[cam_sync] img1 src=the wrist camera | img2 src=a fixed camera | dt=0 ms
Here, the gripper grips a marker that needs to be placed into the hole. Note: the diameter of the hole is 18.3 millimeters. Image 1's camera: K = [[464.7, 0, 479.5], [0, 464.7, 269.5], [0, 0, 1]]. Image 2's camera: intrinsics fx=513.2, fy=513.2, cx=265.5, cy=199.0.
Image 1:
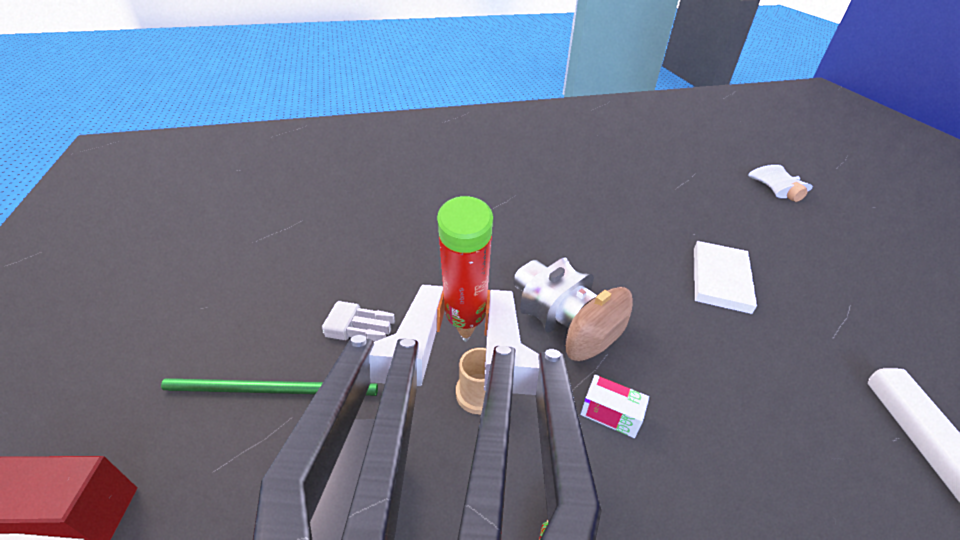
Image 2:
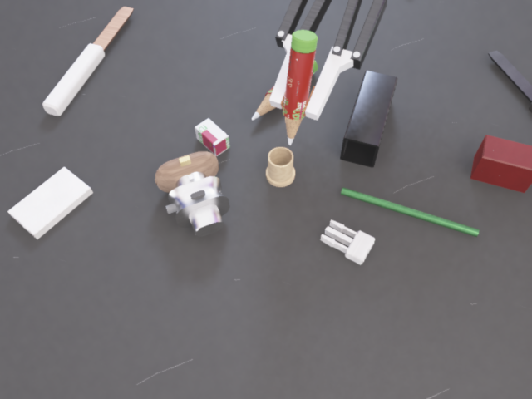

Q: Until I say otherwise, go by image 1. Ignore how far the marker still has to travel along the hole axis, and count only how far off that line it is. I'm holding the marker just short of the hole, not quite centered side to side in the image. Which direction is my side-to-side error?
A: Leftward.

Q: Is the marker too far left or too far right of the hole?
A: left

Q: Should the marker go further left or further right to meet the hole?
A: right

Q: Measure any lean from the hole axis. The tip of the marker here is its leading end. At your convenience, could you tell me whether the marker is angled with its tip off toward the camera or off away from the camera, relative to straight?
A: Away

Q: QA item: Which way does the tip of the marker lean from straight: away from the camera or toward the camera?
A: The tip leans 15.0° away from the camera.

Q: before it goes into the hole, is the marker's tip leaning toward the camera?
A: no
